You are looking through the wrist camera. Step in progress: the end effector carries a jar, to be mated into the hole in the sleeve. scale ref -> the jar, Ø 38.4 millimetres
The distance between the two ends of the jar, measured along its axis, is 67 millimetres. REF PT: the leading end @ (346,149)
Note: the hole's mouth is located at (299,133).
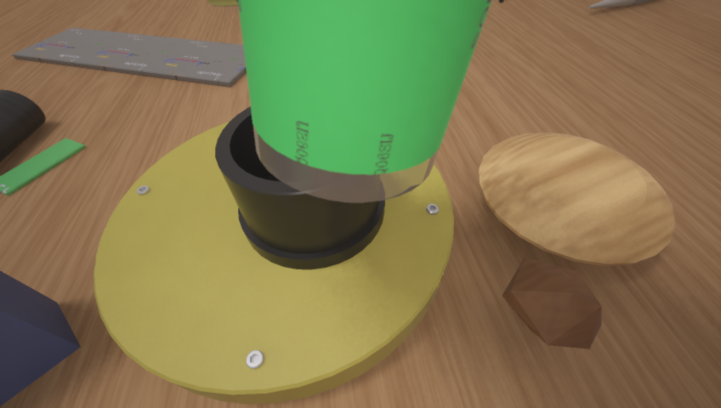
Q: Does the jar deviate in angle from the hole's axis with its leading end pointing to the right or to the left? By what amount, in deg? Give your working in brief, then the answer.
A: Leading end at (346,149)
20 mm back along its center line: (357,56)
If it were straight, that would be at (339,59)
The difference has a component of 18.5 px to the right
At about 5.59 px/mm, that's 18.5 / 5.59 = 3.3 mm
Its rear end leans asin(3.3 / 20) = 9° that way, so its leading end points to the left
Answer: left, 9 degrees
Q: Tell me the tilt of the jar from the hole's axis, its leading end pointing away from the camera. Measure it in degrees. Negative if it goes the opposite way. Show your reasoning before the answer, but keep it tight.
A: If it were straight, the jar would be seen about 51° from end-on
It's seen about 56° from end-on
Its rear end leans 56 - 51 = 5° further from the camera, so its leading end points nearer to the camera
Answer: -5
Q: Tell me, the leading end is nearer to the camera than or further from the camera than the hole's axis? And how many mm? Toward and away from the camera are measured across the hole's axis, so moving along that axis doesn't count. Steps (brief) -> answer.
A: Leading end at (346,149), hole at (299,133)
Gap along the axis ≈ 10.5 mm
Pushed straight in, it lands at (349,182)
Its miss has a component of 54.9 px nearer to the camera
Scale that way ≈ 2.4 px/mm
Offset = 54.9 / 2.4 = 22.9 mm
Answer: nearer, 22.9 mm
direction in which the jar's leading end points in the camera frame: [-0.13, 0.72, 0.68]
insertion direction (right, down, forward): [0.03, 0.66, 0.75]
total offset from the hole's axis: 25.4 mm
